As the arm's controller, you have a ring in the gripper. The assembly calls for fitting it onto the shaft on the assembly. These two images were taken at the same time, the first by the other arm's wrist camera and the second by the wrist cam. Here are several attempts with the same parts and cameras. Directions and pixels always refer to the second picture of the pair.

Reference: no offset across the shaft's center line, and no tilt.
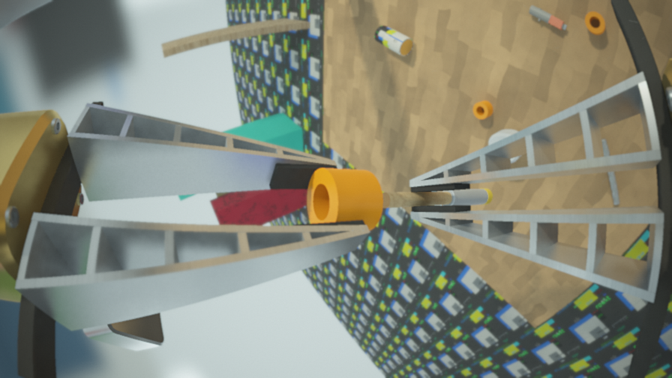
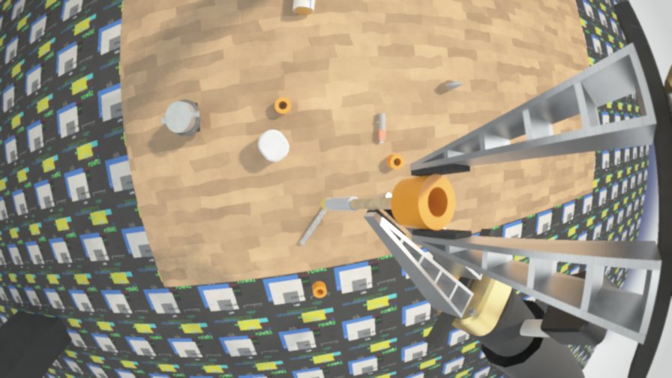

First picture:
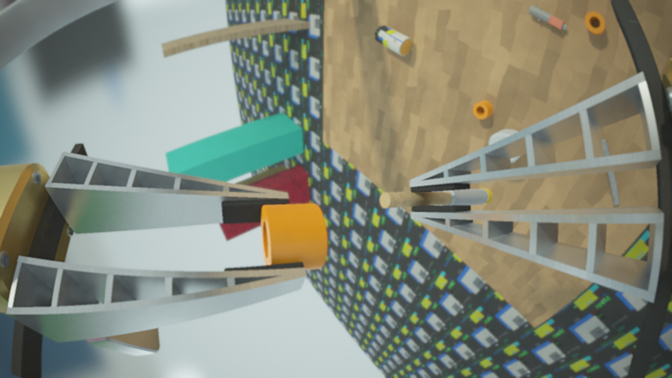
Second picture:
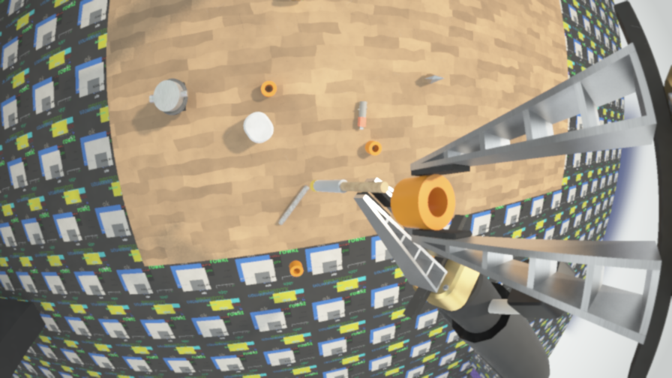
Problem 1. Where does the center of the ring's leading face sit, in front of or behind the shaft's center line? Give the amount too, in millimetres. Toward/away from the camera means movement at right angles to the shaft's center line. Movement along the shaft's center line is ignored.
In front, 10 mm
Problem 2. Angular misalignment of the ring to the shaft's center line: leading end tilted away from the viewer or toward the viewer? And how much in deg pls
Away, 7°
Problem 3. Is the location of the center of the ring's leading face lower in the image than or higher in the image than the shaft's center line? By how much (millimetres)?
Lower, 8 mm
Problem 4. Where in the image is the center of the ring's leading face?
[409, 202]
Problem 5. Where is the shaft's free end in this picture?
[384, 187]
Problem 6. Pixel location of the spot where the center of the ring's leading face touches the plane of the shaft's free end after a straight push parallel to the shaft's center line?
[370, 199]
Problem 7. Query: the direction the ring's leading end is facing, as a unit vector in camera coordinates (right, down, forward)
[-0.44, 0.06, 0.90]

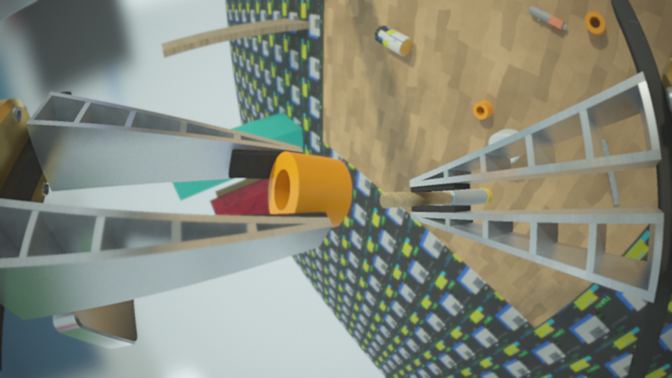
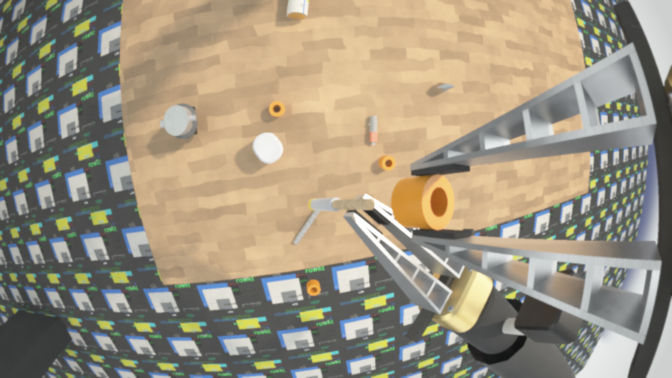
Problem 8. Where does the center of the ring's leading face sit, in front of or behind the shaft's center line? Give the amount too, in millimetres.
Behind, 4 mm
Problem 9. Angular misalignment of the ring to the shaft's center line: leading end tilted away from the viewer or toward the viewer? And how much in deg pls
Toward, 6°
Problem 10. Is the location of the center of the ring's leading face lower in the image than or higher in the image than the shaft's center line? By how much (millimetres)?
0 mm
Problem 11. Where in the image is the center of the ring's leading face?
[408, 202]
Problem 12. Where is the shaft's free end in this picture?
[370, 204]
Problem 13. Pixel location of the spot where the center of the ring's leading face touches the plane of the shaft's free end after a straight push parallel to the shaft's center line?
[376, 203]
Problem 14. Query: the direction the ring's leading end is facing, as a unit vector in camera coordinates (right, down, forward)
[-0.52, 0.05, 0.85]

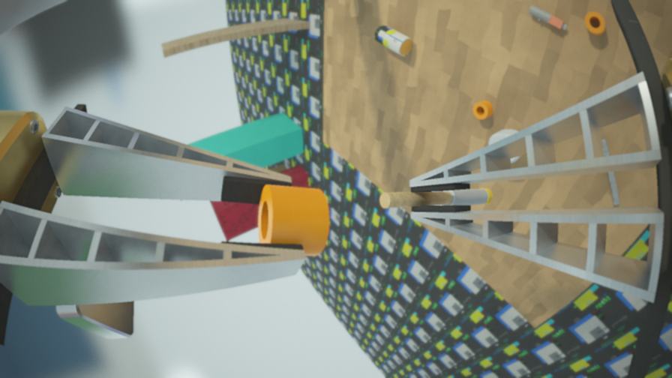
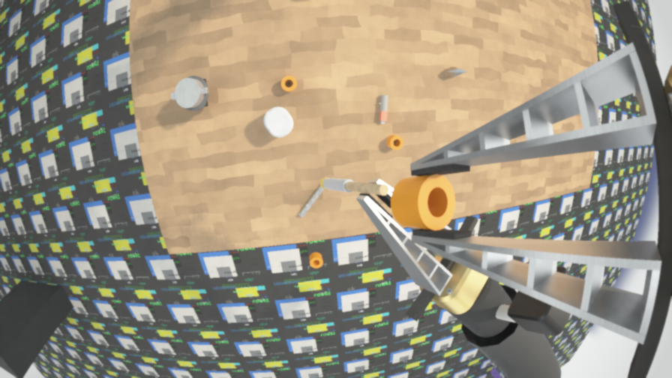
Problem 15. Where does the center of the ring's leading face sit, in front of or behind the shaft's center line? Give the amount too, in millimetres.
In front, 6 mm
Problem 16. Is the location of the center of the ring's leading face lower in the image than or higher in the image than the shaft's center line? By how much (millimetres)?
Lower, 5 mm
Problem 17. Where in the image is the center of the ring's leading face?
[409, 202]
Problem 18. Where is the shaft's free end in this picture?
[384, 189]
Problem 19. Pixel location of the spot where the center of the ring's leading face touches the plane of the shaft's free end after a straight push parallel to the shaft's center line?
[375, 196]
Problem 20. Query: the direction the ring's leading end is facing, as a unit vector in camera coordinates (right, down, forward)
[-0.43, 0.04, 0.90]

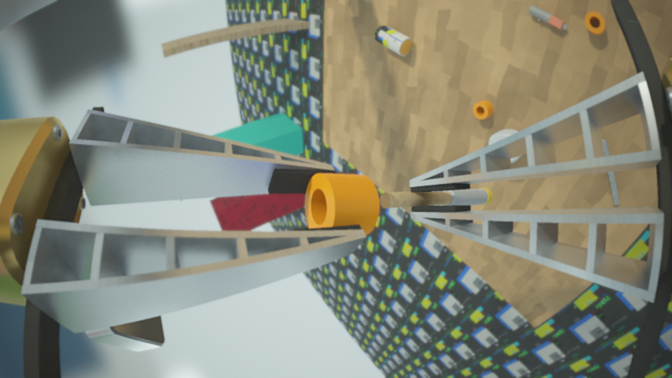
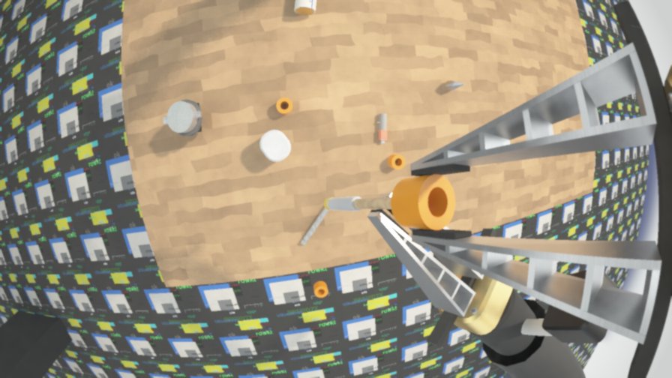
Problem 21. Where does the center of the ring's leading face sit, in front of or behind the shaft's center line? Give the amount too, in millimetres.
In front, 3 mm
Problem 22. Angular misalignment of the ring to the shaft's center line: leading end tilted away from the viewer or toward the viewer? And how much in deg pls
0°
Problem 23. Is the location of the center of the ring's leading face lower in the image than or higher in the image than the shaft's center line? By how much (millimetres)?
0 mm
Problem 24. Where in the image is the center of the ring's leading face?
[409, 202]
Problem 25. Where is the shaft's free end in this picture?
[399, 202]
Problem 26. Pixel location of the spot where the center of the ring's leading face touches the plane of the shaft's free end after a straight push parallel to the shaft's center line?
[395, 203]
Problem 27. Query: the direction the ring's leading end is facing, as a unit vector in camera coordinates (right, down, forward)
[-0.44, 0.05, 0.90]
